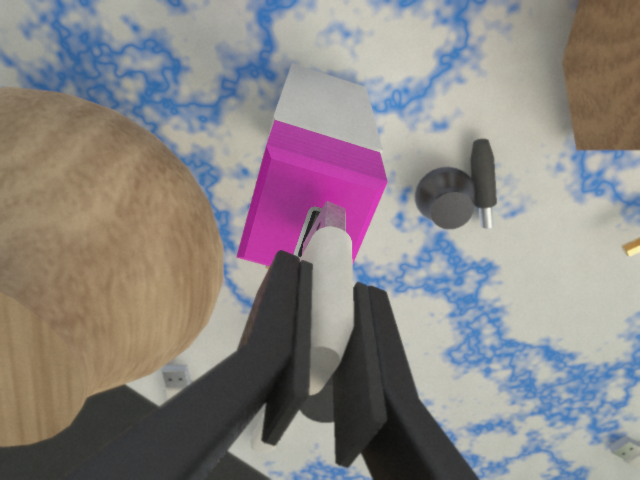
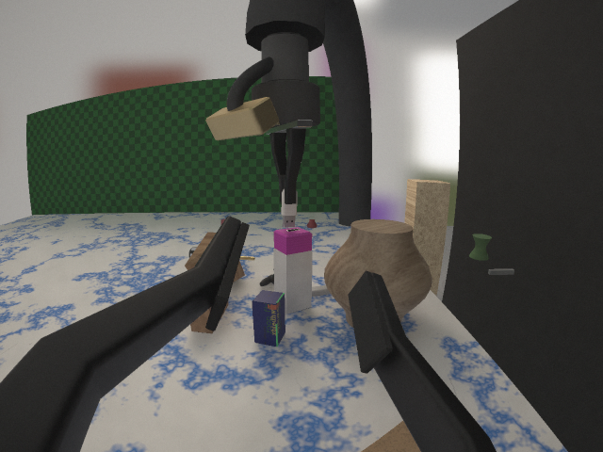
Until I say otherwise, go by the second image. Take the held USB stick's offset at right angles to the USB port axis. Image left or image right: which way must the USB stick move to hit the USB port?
Image right
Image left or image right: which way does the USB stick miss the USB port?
Image left
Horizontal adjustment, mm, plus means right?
4.7 mm
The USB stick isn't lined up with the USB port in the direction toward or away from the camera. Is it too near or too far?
Too near
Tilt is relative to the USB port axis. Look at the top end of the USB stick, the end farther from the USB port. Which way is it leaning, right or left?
Right
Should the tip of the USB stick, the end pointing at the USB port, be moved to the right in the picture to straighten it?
Yes
